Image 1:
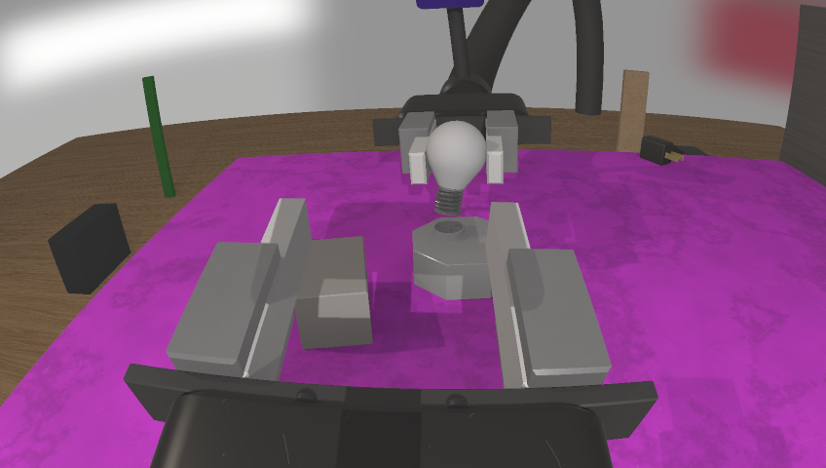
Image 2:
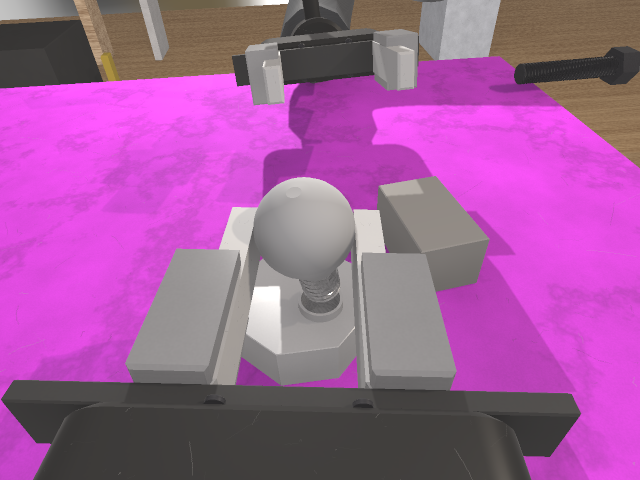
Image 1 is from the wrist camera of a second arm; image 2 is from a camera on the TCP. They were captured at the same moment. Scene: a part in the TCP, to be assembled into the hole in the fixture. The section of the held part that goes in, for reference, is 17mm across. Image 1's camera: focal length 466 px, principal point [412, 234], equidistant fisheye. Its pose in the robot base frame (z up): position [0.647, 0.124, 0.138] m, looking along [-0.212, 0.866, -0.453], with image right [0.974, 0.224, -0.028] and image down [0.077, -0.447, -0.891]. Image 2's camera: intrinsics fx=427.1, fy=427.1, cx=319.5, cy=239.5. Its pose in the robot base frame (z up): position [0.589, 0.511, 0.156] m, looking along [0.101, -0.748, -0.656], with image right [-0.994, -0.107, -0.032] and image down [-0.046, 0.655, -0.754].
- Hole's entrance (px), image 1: [448, 226]
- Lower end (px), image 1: [447, 212]
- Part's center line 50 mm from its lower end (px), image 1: [459, 132]
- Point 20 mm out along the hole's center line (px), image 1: [448, 197]
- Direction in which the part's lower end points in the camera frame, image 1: [-0.13, 0.94, 0.32]
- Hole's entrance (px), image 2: [320, 298]
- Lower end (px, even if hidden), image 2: [322, 287]
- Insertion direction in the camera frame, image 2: [0.03, 0.75, 0.66]
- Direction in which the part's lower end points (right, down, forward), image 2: [0.17, 0.63, 0.75]
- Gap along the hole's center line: 9 mm
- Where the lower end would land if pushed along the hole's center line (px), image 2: [322, 301]
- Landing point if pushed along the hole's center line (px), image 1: [447, 225]

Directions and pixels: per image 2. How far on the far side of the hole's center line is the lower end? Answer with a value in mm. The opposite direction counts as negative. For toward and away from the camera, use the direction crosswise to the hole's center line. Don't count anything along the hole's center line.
-2

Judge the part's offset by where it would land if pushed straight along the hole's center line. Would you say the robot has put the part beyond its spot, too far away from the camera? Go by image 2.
No

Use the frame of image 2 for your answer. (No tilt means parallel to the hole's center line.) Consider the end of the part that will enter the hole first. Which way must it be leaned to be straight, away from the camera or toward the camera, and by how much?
Toward the camera, 9°

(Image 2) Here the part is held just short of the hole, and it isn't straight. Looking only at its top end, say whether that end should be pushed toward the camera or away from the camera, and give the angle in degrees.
Away from the camera, 9°

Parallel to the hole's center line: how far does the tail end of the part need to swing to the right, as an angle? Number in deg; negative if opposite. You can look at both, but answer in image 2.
+8

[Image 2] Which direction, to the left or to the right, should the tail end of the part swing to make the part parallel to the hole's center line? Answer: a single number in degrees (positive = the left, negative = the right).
-8

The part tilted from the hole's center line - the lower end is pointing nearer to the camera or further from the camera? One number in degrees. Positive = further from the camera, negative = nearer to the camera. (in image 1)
-9

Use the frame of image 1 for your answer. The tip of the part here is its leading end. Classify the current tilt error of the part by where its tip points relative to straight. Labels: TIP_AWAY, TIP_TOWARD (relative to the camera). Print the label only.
TIP_TOWARD
